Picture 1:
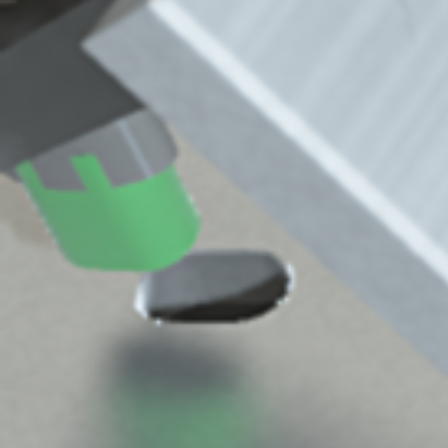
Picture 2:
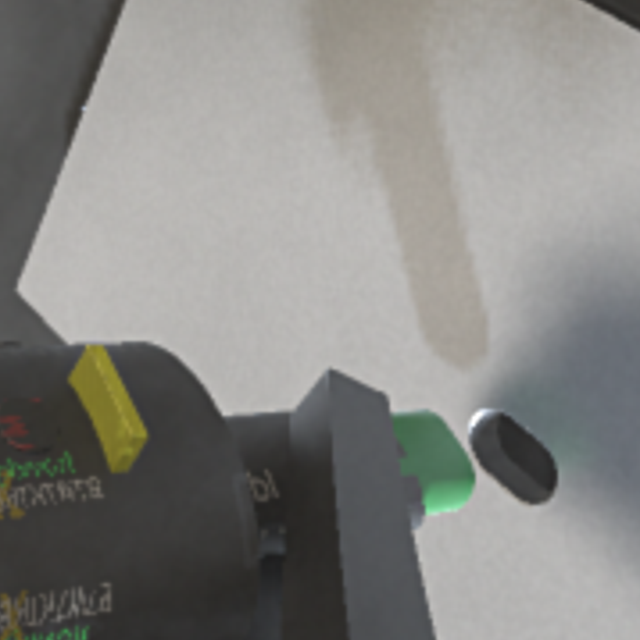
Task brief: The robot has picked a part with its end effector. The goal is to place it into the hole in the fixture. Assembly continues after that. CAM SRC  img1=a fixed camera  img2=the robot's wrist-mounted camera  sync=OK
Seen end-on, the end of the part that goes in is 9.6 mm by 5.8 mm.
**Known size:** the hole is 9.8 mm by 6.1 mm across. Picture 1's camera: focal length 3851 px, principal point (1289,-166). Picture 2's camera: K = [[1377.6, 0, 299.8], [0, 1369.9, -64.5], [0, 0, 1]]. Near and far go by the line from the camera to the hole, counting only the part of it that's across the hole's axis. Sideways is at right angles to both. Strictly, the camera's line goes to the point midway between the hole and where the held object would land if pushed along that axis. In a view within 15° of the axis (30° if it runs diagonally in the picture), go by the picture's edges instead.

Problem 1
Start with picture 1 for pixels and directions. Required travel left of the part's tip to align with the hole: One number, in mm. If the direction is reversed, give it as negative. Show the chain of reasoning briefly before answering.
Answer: Tip at (133,238), hole at (213,285)
Gap along the axis ≈ 5.9 mm
Pushed straight in, it lands at (154,302)
Its miss has a component of 61.9 px left
Scale that way ≈ 16.28 px/mm
Offset = 61.9 / 16.28 = 3.8 mm
Final answer: -3.8

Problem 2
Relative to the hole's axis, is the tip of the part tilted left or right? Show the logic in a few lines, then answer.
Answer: Tip at (133,238)
10 mm back along its center line: (71,127)
If it were straight, that would be at (96,126)
The difference has a component of 24.0 px left
At about 17.07 px/mm, that's 24.0 / 17.07 = 1.4 mm
Its tail end leans asin(1.4 / 10) = 8° that way, so its tip points right
Final answer: Right

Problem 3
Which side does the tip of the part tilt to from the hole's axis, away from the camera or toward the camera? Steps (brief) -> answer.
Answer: Tip at (133,238)
10 mm back along its center line: (71,127)
If it were straight, that would be at (96,126)
The difference has a component of 7.3 px away from the camera
At about 10.77 px/mm, that's 7.3 / 10.77 = 0.7 mm
Its tail end leans asin(0.7 / 10) = 4° that way, so its tip points toward the camera
Final answer: Toward

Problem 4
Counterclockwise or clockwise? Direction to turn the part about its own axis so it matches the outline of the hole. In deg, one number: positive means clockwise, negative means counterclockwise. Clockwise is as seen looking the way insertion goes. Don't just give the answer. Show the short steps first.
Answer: Across its tip, its midline runs from (71,236) to (195,241)
Matched to the hole, that would run from (67,245) to (199,231)
So it's rolled about 11° clockwise
Final answer: -11

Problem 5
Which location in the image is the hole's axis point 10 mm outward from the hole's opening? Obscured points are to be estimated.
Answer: (179,176)

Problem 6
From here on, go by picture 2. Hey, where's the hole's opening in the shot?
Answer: (511,457)

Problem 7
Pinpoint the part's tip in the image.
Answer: (441,458)

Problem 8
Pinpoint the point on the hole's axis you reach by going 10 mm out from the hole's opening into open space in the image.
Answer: (450,478)

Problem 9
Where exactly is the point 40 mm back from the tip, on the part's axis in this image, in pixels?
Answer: (65,505)

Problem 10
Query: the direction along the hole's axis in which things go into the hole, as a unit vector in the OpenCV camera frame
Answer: [0.66, 0.10, 0.75]

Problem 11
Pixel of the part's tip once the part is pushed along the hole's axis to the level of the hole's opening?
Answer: (477,446)

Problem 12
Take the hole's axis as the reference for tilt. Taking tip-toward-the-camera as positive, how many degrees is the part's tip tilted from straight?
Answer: 6 degrees
